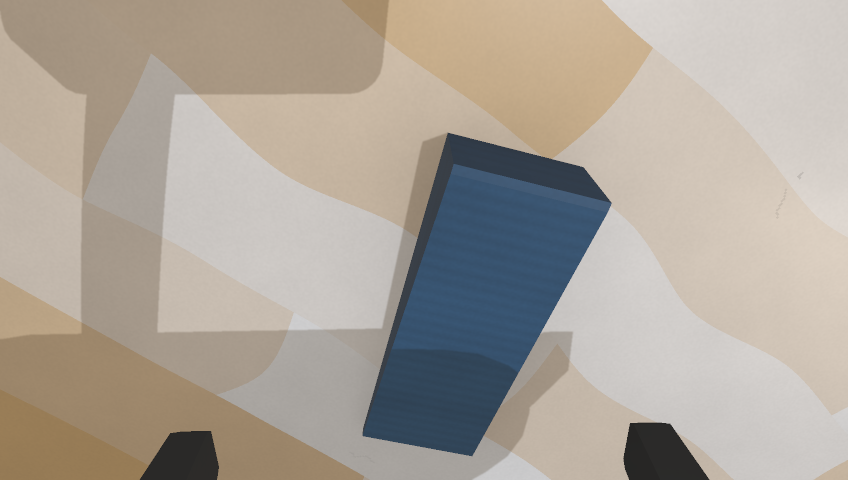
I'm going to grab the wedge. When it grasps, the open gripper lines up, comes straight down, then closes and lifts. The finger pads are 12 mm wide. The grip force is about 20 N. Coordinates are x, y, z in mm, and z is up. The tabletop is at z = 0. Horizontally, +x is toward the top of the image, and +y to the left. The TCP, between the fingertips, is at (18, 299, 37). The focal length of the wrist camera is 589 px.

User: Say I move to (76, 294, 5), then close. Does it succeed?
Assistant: No
